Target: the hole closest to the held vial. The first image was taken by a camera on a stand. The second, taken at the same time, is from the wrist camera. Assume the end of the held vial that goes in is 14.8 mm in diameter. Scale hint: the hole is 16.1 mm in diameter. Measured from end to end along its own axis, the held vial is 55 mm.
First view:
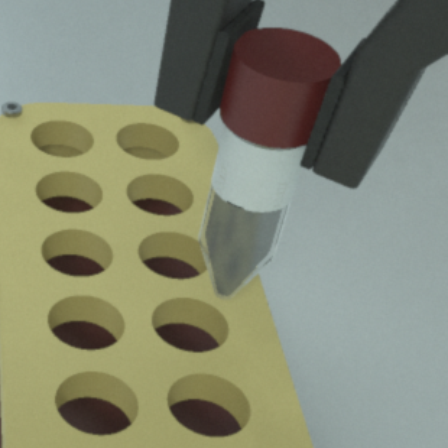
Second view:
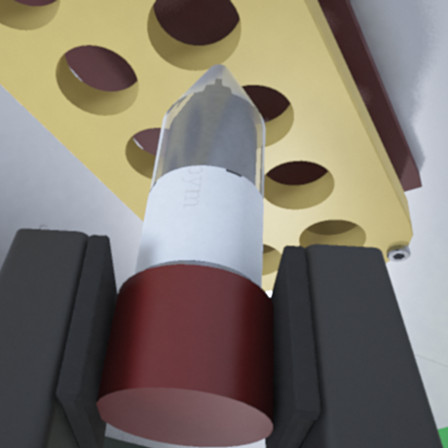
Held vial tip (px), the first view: (223, 293)
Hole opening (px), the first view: (190, 324)
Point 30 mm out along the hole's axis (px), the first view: (217, 212)
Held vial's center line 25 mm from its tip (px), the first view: (249, 195)
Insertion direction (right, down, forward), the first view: [-0.05, 0.76, 0.64]
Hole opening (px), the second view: (193, 30)
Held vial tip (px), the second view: (219, 74)
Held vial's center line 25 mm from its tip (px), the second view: (206, 194)
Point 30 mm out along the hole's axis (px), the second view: (173, 156)
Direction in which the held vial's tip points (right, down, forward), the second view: [0.12, -0.82, 0.55]
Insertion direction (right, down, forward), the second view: [0.12, -0.82, 0.55]
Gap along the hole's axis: 11.5 mm
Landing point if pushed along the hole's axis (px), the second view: (223, 31)
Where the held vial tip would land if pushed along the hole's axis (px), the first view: (212, 334)
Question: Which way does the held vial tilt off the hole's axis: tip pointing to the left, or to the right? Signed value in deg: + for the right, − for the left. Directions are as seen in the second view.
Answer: 0.0
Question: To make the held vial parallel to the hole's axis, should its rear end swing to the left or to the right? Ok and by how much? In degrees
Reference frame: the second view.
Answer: 0.0°
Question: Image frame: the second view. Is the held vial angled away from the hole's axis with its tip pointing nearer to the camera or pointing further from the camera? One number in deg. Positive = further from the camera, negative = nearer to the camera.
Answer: 0.0
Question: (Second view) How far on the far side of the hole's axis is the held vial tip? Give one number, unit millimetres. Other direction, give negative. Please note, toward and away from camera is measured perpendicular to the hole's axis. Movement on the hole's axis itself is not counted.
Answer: -0.5
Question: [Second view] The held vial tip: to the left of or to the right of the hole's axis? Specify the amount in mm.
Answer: 5.1 mm right
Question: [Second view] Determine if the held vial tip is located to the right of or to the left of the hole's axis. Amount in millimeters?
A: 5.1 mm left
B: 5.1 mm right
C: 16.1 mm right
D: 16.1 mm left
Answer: B
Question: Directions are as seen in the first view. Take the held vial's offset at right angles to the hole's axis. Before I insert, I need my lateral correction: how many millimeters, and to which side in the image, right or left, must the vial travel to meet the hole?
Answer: 4.9 mm, left
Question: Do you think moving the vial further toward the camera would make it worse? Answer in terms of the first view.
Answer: Yes
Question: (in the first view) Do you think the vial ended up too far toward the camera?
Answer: Yes
